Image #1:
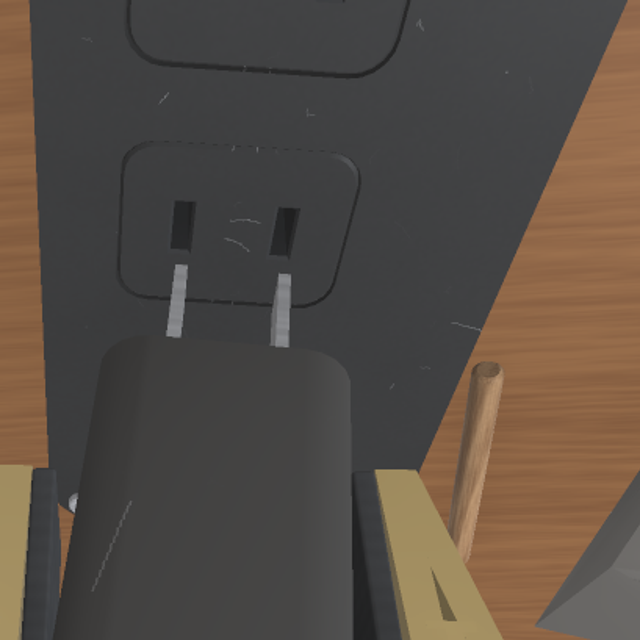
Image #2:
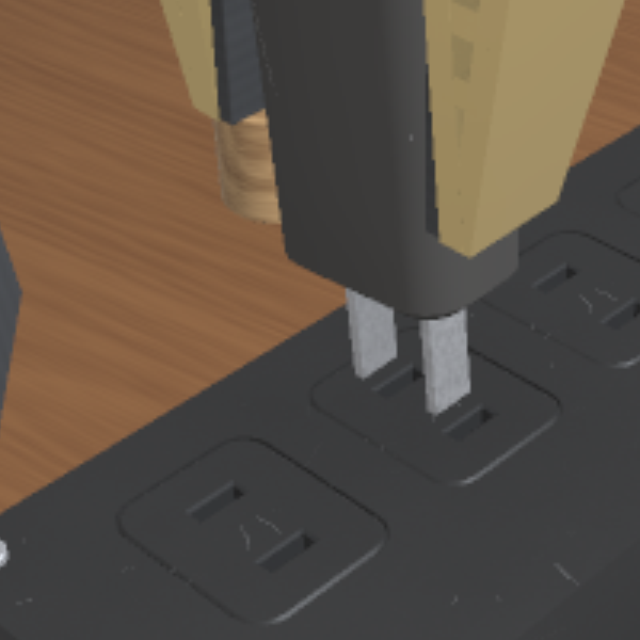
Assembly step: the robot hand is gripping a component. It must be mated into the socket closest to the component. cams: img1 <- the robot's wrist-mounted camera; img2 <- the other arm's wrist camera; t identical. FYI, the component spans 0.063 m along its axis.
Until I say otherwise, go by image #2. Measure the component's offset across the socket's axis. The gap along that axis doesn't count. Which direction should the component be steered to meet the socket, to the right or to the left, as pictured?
It should be steered to the right.
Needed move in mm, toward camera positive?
-3 mm
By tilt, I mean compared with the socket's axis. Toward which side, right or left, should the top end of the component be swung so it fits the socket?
right
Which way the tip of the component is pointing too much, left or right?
It points too much to the right.
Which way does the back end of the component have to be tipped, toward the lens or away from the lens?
Toward the lens
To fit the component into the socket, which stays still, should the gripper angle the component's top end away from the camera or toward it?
Angle the top end 3 degrees toward the camera.
